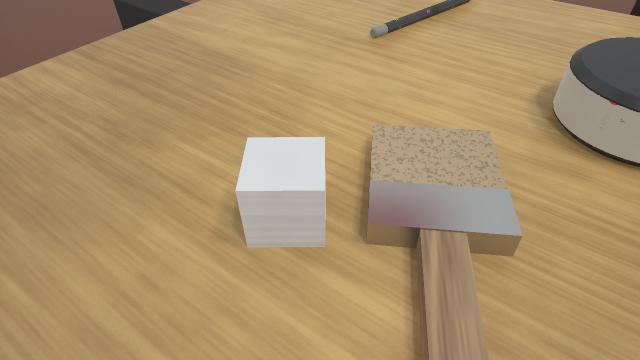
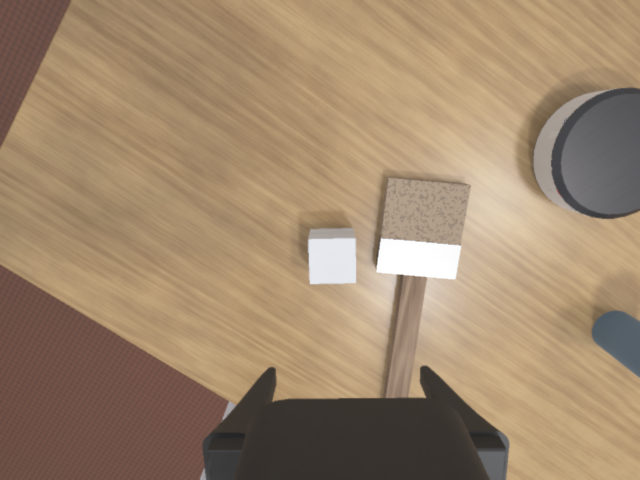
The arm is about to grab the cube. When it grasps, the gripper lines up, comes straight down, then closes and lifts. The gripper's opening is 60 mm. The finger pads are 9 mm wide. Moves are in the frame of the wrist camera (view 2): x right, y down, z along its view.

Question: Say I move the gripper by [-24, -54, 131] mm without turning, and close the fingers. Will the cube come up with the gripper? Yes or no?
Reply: No

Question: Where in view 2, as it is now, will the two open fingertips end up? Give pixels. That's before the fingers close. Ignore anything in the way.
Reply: [262, 244] and [344, 243]

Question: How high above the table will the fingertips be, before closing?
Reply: 21 mm

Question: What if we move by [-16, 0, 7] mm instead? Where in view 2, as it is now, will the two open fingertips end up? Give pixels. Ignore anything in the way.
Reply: [240, 370] and [378, 368]

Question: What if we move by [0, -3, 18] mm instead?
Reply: [279, 357] and [410, 356]

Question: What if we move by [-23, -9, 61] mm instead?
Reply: [245, 325] and [352, 324]

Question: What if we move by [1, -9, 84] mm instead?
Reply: [292, 317] and [389, 316]

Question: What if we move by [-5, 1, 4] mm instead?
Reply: [266, 375] and [406, 374]

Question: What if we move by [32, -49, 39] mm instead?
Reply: [346, 256] and [464, 254]

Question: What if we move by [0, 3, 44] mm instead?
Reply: [284, 354] and [399, 352]

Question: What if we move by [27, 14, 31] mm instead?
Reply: [337, 383] and [459, 382]
